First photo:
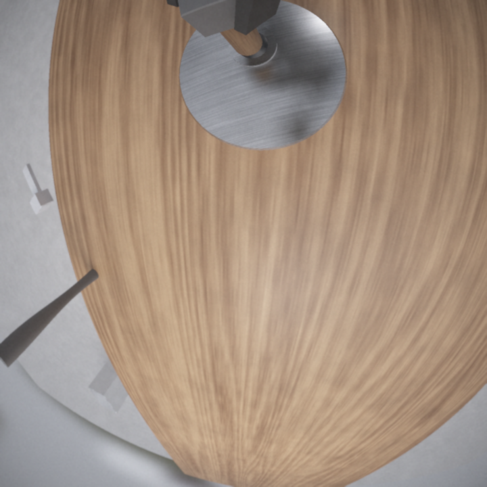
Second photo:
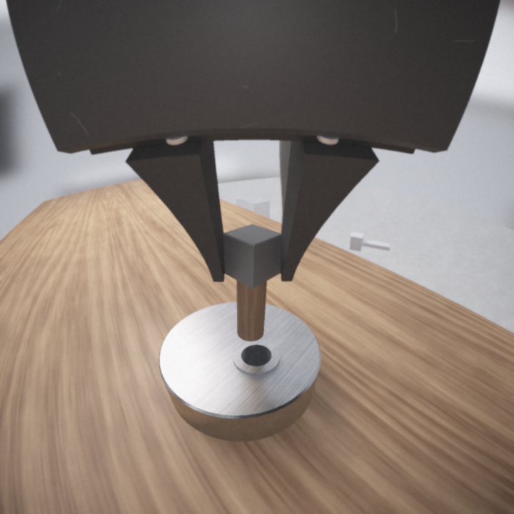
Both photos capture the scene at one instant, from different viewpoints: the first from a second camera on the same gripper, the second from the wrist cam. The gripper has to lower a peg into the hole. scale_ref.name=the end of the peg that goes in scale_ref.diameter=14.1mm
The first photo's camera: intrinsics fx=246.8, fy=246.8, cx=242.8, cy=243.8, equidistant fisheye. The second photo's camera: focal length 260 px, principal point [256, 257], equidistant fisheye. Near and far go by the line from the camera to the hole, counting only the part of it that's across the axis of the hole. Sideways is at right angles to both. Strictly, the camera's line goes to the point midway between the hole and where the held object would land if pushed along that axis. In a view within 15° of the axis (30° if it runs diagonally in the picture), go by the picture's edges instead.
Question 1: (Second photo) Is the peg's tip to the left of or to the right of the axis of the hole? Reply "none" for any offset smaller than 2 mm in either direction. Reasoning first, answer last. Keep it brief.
Tip at [250, 332], hole at [256, 355]
Gap along the axis ≈ 14.0 mm
Pushed straight in, it lands at [251, 350]
Its miss has a component of 5.0 px to the left
Scale that way ≈ 1.8 px/mm
Offset = 5.0 / 1.8 = 2.8 mm
=> Left
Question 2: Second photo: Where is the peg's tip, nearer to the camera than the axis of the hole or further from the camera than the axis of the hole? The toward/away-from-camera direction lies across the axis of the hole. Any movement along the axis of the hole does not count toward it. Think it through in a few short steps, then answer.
The second photo: tip at [250, 332], hole at [256, 355]
The first photo: tip at [247, 43], hole at [252, 44]
Let g be the gap along the axis, d the offset away from the second photo's camera, and s the offset to the right in the second photo
s ≈ -2.8 mm
In the second photo it looks 12.2 mm out along the axis: 0.69 g + 0.73 d + 0.01 s = 12.2
In the first photo it looks 1.6 mm out along the axis: 0.39 g - 0.49 d + 0.78 s = 1.6
Solving: g = 14.1 mm, d = 3.5 mm
=> Further
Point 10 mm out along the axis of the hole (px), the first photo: [248, 38]
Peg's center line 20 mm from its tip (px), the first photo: [236, 27]
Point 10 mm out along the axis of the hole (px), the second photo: [256, 342]
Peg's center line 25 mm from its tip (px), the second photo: [251, 293]
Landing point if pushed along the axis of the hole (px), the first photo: [252, 51]
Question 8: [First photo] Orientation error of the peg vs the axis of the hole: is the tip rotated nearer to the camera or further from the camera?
Nearer
